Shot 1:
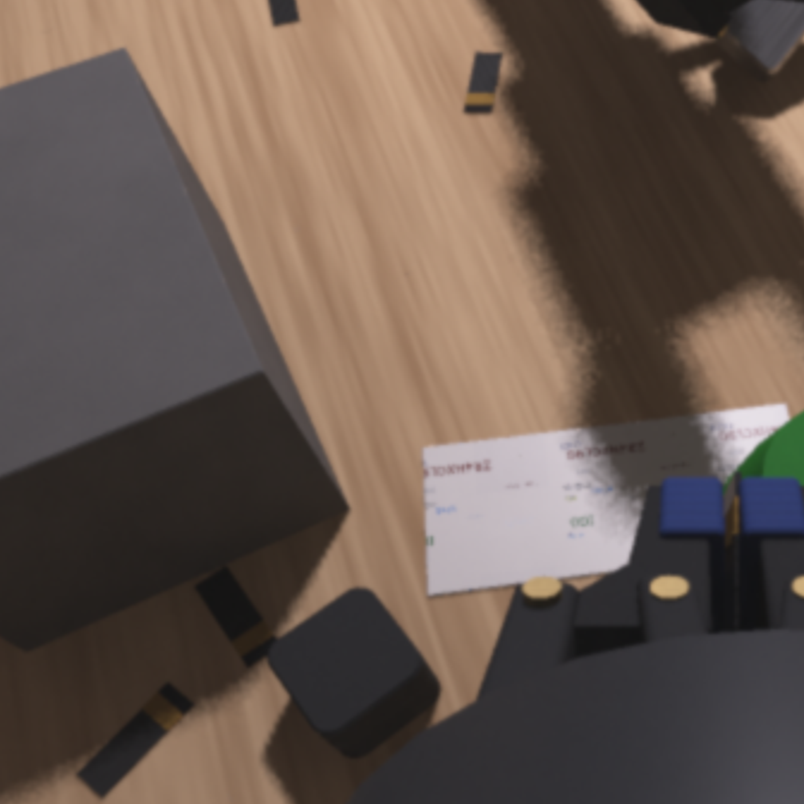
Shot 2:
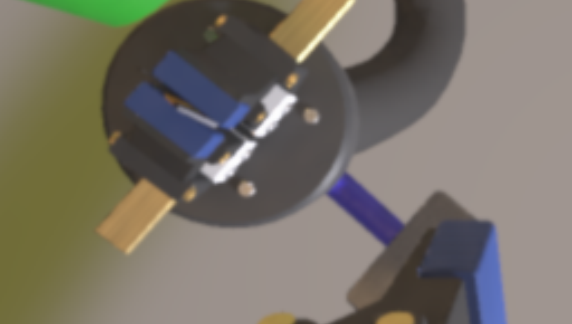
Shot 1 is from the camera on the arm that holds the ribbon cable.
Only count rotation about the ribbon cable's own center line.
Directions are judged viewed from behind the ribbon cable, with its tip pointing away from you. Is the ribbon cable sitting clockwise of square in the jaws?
Yes

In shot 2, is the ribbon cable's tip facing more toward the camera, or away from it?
Toward

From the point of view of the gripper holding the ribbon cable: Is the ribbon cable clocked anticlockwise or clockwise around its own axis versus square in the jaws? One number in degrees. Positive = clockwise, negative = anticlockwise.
9
